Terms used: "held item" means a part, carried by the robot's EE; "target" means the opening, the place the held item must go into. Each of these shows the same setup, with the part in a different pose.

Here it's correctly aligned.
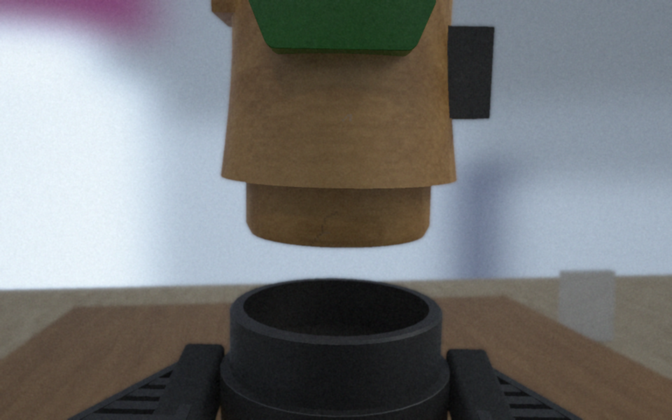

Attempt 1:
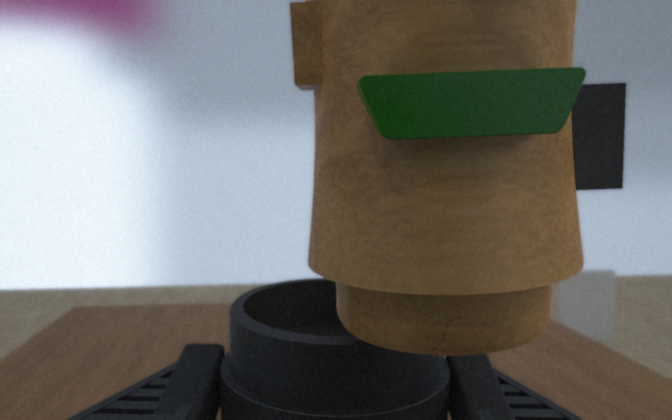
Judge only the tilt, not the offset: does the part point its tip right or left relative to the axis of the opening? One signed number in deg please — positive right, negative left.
3
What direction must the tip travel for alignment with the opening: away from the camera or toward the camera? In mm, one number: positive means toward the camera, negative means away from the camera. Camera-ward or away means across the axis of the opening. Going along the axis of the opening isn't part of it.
-11.3
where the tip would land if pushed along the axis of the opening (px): [440, 333]
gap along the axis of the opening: 2.3 mm

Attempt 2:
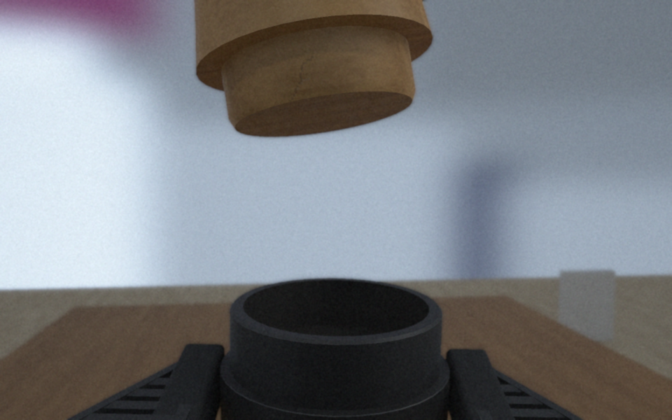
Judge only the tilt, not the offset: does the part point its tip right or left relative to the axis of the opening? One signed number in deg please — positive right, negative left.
10
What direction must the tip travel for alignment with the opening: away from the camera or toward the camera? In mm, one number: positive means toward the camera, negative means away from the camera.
-0.5
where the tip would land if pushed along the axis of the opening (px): [321, 304]
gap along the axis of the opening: 28.5 mm

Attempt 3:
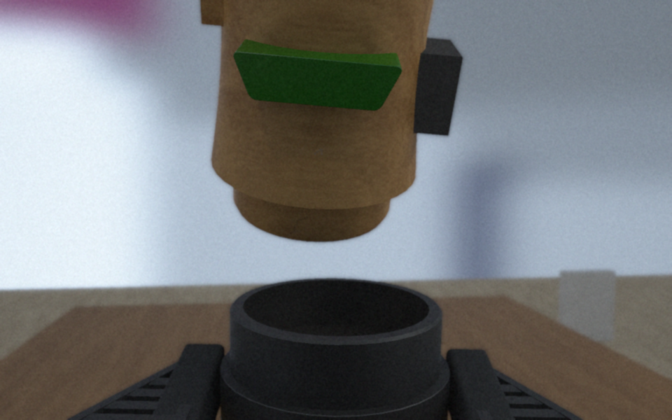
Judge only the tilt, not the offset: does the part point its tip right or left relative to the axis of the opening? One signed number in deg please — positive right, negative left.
-4
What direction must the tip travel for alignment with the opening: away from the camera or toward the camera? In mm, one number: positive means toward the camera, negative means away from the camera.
15.6
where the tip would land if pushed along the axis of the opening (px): [310, 277]
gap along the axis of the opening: 13.4 mm

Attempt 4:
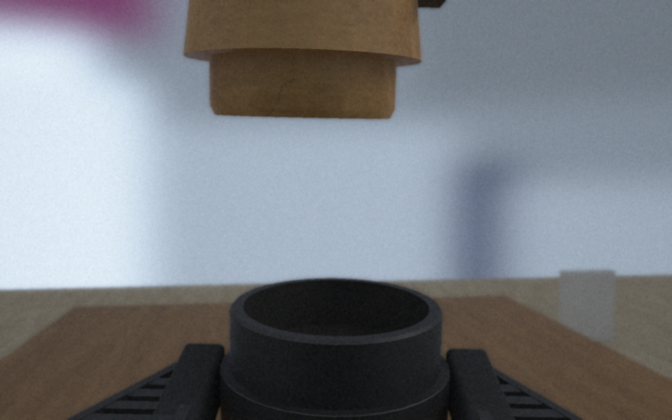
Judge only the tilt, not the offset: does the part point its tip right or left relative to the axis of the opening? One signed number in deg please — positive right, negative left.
0
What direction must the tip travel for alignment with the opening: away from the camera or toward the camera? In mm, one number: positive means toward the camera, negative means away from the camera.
1.9
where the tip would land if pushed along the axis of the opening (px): [301, 299]
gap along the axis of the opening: 28.6 mm

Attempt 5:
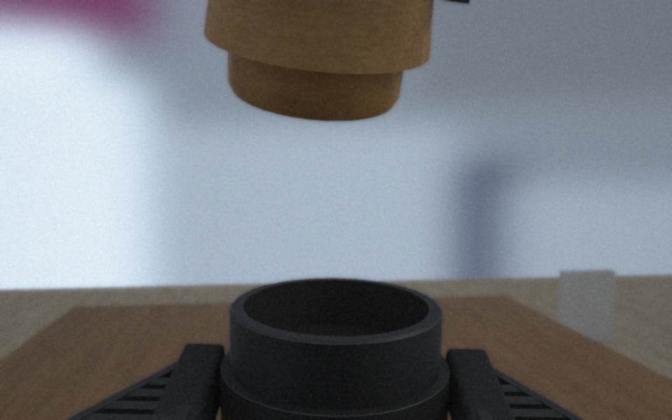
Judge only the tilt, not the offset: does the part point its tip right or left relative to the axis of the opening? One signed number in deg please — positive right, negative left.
-5
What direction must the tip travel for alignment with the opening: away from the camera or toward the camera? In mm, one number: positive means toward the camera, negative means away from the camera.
8.9
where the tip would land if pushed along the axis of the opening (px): [311, 287]
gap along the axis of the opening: 32.7 mm

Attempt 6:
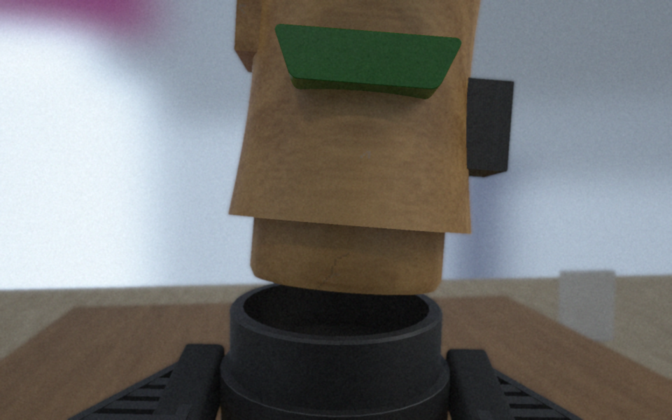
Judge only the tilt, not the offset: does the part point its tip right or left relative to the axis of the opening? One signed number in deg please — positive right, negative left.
-3
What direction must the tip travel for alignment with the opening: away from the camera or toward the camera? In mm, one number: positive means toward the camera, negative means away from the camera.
-5.1
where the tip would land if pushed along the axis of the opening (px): [343, 314]
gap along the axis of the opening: 5.0 mm

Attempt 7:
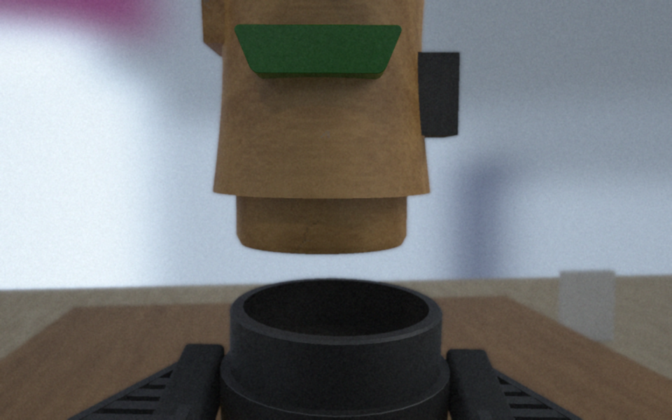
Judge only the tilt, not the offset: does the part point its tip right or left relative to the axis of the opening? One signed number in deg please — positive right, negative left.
1
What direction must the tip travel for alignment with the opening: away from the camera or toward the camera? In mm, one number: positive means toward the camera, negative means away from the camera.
6.3
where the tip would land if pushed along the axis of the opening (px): [321, 292]
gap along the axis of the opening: 8.5 mm
